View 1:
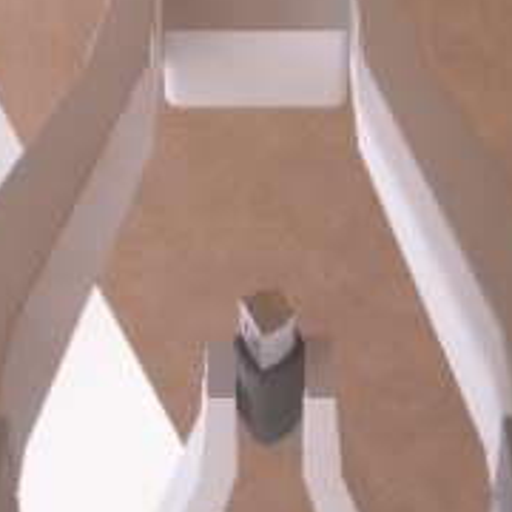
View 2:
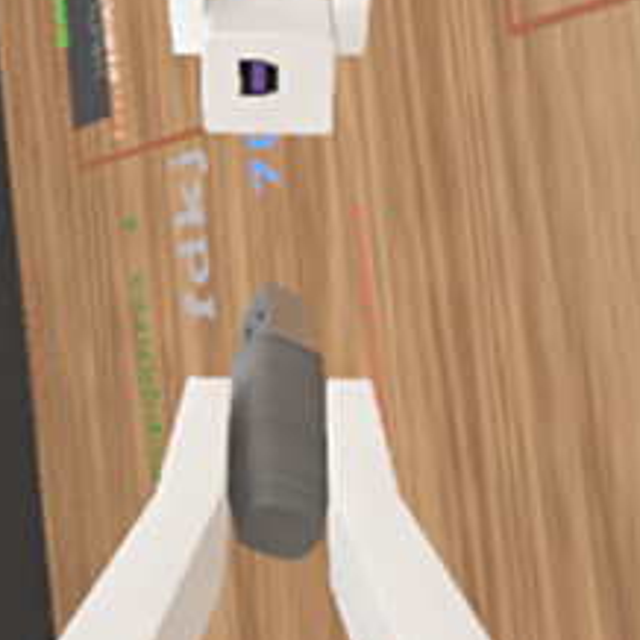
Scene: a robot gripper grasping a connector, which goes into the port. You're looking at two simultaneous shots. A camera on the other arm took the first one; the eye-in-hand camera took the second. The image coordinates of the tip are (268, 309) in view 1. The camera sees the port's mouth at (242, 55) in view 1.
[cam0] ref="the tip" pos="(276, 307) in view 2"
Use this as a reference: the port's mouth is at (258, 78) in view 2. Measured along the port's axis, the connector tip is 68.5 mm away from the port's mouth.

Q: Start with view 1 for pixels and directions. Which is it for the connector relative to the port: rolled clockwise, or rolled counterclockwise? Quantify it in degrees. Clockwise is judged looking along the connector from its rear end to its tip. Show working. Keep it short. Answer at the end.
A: Across its tip, its midline runs from (250, 318) to (286, 299)
Matched to the port, that would run from (247, 309) to (288, 309)
So it's rolled about 29° clockwise
Final answer: clockwise, 29°
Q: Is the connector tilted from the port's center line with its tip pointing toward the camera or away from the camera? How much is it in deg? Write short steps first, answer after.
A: Tip at (268, 309)
30 mm back along its center line: (270, 390)
If it were straight, that would be at (267, 392)
The difference has a component of 1.9 px away from the camera
At about 5.21 px/mm, that's 1.9 / 5.21 = 0.4 mm
Its rear end leans asin(0.4 / 30) = 1° that way, so its tip points toward the camera
Final answer: toward, 1°
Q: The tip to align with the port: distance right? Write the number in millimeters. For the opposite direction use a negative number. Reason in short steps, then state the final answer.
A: Tip at (268, 309), port at (242, 55)
Gap along the axis ≈ 68.5 mm
Pushed straight in, it lands at (270, 56)
Its miss has a component of 28.5 px right
Scale that way ≈ 6.94 px/mm
Offset = 28.5 / 6.94 = 4.1 mm
Final answer: -4.1
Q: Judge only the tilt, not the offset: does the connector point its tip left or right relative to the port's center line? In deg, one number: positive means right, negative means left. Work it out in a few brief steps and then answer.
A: Tip at (268, 309)
30 mm back along its center line: (270, 390)
If it were straight, that would be at (267, 392)
The difference has a component of 3.2 px right
At about 5.22 px/mm, that's 3.2 / 5.22 = 0.6 mm
Its rear end leans asin(0.6 / 30) = 1° that way, so its tip points left
Final answer: -1
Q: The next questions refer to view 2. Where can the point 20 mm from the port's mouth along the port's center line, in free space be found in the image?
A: (256, 133)
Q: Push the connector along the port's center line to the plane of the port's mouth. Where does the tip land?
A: (280, 78)
